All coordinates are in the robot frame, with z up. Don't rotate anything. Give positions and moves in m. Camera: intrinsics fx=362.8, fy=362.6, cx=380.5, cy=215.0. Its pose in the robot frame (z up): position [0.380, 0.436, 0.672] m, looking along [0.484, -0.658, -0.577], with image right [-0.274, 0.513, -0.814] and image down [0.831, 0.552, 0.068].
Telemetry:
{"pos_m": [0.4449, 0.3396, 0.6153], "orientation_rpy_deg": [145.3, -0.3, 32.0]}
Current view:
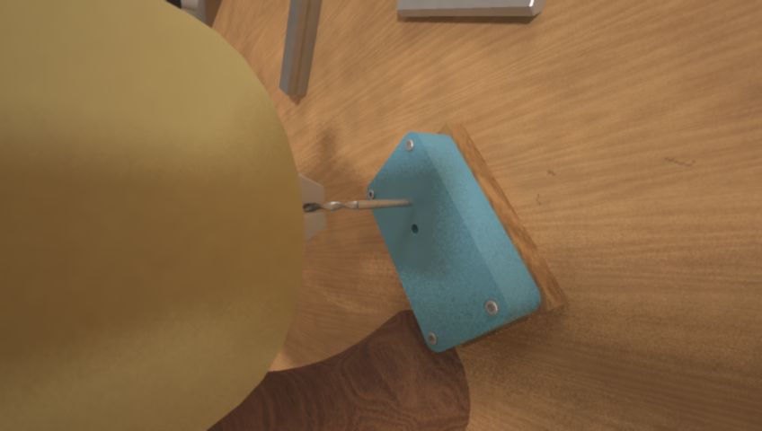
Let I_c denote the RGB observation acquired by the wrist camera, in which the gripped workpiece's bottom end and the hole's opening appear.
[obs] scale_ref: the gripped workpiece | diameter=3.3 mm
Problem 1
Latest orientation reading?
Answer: [145.3, -0.3, 32.0]
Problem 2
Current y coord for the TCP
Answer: 0.3396
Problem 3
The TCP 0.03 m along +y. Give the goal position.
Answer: [0.4449, 0.3696, 0.6153]
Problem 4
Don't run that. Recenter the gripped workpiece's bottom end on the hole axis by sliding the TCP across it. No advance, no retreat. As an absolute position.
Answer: [0.4546, 0.3442, 0.6153]
